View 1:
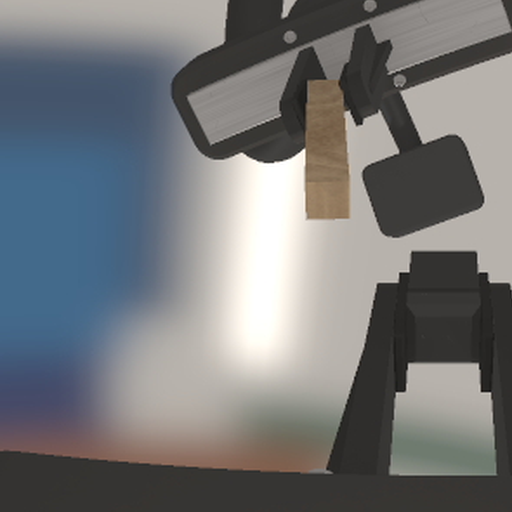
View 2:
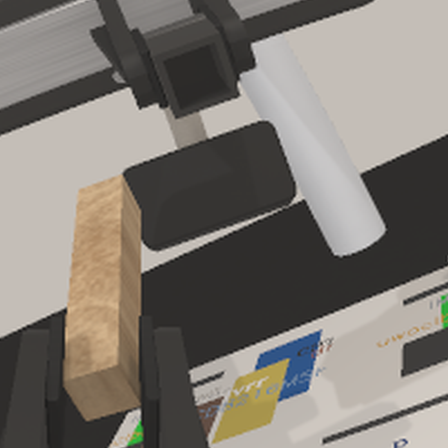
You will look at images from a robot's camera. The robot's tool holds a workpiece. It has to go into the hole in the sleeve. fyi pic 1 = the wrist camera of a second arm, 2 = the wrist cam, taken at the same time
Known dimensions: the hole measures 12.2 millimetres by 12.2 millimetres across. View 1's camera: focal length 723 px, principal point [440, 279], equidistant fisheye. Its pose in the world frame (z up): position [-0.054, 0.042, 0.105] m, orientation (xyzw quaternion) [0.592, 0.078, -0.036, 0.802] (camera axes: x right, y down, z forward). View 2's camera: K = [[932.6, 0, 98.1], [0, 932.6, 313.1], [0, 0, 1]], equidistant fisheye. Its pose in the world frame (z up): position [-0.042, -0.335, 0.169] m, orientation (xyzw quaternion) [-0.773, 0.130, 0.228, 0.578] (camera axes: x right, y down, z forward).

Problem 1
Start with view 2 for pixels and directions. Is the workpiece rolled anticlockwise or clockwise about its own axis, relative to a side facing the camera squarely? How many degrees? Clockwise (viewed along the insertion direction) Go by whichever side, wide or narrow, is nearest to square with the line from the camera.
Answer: 26° anticlockwise
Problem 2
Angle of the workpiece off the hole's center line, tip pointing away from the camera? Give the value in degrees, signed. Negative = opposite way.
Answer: -9
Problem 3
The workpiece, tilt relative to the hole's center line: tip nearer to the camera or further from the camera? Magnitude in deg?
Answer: 9° nearer
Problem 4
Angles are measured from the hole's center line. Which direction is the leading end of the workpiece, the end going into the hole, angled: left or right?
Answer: right
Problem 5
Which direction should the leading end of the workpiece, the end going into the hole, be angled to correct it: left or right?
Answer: left
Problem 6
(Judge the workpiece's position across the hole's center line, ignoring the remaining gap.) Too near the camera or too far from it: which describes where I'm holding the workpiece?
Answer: Too far from it.
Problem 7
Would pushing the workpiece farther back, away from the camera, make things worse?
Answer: Yes
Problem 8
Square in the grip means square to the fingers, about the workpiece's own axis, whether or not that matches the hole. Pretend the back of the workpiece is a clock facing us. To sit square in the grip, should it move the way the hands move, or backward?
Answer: It should move the way the hands move, 23°.
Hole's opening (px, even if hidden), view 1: [443, 279]
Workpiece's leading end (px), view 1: [327, 200]
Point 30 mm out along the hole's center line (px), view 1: [444, 224]
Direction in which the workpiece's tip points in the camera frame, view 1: [0.15, 0.63, -0.76]
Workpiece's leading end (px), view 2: [109, 200]
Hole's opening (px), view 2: [197, 76]
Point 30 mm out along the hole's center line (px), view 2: [221, 116]
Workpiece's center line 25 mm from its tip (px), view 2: [106, 267]
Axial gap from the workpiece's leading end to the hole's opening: 5.1 mm
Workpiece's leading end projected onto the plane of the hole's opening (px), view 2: [108, 192]
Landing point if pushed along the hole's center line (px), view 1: [324, 210]
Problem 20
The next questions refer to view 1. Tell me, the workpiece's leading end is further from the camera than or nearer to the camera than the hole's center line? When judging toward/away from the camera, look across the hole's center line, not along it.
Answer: Nearer
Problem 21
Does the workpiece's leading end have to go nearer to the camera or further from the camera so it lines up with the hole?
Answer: Further
